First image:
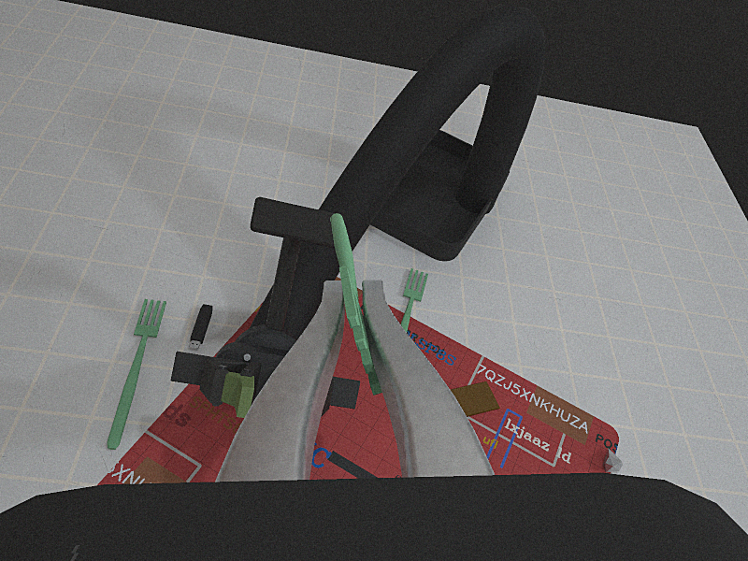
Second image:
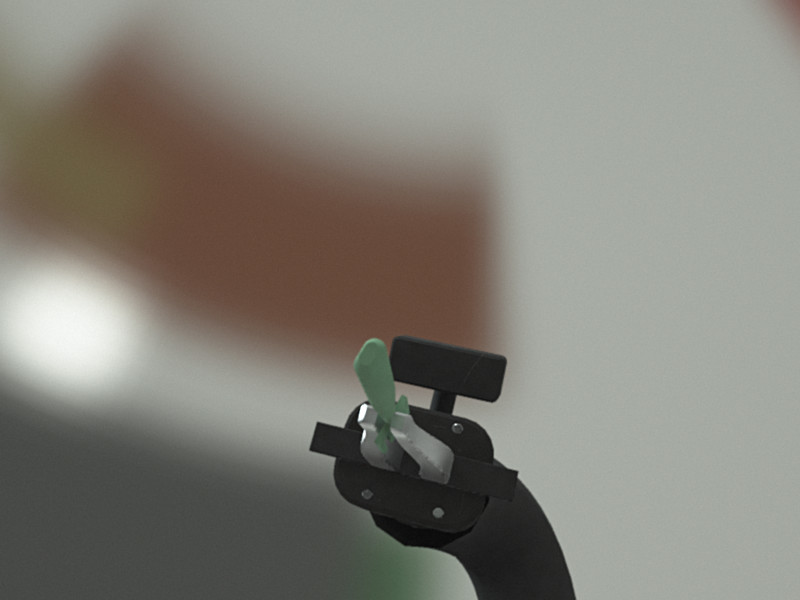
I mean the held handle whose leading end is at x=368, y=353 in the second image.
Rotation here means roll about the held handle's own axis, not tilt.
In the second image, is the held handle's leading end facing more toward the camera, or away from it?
Toward
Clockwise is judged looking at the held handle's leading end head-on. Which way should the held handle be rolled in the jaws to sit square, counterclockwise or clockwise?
Counterclockwise
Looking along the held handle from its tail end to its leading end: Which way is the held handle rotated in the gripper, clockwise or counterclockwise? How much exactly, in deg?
Counterclockwise, 17°
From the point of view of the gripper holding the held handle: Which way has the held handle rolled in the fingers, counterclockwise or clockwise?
Counterclockwise
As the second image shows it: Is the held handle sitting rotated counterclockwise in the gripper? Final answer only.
No
